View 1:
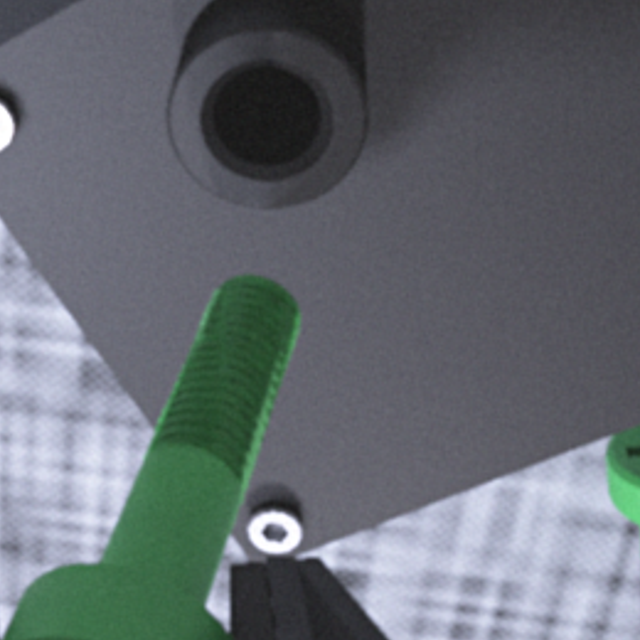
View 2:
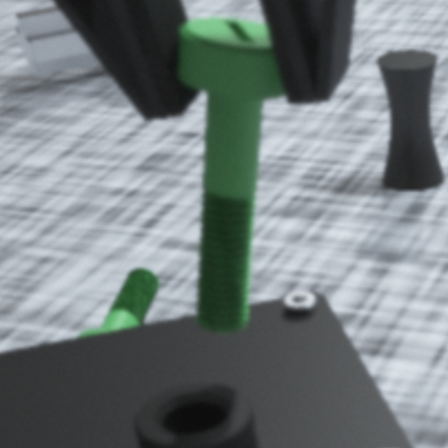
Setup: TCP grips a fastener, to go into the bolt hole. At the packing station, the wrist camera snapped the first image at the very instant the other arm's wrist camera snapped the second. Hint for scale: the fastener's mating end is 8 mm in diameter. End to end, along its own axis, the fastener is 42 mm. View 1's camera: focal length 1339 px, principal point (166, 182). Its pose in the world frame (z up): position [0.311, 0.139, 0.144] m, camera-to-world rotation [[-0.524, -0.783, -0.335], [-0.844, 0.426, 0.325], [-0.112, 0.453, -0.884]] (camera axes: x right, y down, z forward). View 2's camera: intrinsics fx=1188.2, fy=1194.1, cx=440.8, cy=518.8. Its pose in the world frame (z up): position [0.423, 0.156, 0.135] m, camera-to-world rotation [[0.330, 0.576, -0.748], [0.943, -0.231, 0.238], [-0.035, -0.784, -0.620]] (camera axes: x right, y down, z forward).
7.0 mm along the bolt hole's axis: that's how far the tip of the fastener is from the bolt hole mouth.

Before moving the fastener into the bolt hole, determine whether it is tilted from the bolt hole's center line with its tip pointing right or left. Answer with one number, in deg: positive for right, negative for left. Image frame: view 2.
-12

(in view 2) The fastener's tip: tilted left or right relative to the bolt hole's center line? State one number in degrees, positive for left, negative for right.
12

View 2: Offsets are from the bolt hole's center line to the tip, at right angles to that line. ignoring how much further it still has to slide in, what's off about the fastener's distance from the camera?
it's too far

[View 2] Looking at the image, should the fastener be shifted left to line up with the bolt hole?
Yes

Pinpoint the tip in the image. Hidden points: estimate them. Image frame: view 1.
(257, 309)

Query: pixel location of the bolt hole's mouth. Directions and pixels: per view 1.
(266, 122)

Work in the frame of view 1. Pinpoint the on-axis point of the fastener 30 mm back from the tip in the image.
(154, 579)

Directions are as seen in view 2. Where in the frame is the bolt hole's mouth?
(193, 412)

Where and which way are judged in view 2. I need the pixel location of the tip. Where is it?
(221, 322)

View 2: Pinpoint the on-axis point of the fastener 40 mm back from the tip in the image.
(238, 48)

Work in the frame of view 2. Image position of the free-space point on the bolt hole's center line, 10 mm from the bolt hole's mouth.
(181, 353)

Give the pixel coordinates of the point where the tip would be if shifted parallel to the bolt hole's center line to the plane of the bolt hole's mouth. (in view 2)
(227, 362)

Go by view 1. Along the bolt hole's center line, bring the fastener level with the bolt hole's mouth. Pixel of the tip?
(261, 267)
